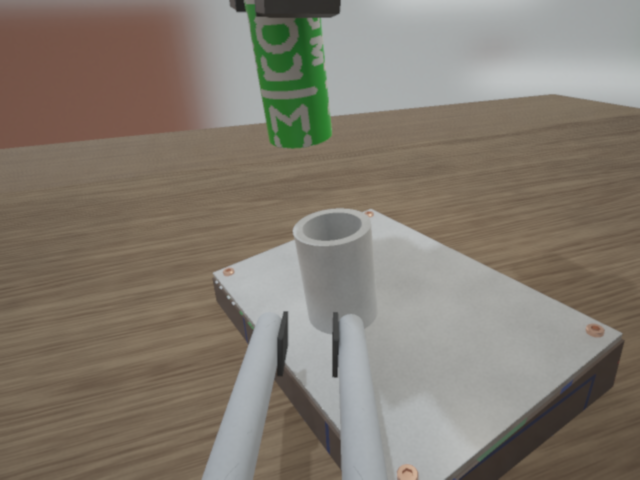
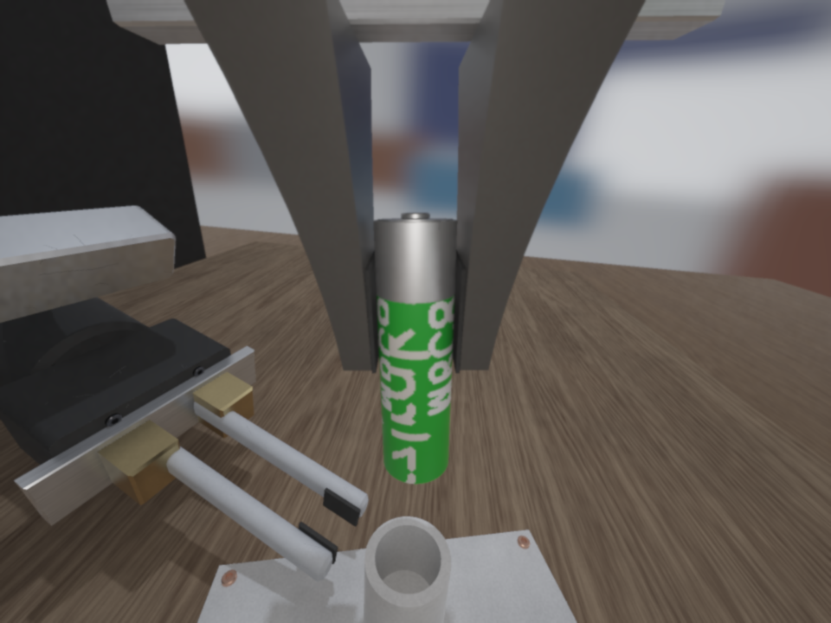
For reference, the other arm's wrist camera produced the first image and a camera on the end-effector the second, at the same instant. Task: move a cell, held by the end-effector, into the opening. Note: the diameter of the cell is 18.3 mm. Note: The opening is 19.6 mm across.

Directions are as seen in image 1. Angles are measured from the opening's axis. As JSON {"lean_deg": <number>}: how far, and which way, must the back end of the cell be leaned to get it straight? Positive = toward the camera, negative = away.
{"lean_deg": -3.6}
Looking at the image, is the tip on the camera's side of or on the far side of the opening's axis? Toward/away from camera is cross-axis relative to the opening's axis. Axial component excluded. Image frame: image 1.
Camera's side
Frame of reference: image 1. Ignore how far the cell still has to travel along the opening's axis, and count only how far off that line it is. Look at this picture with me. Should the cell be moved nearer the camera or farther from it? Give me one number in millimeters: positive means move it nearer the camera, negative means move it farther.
-1.5 mm
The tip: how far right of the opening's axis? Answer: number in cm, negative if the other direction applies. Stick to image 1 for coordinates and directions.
-0.56
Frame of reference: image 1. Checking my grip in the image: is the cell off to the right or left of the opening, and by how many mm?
Left, 5.6 mm
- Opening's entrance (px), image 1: [332, 225]
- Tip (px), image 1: [300, 137]
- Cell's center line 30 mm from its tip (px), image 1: [285, 23]
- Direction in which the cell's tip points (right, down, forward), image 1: [0.09, 0.84, 0.53]
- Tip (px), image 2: [415, 458]
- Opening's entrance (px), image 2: [408, 556]
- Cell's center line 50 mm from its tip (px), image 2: [415, 285]
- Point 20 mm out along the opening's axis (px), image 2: [412, 505]
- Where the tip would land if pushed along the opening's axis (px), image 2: [409, 537]
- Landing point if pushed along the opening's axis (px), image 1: [315, 230]
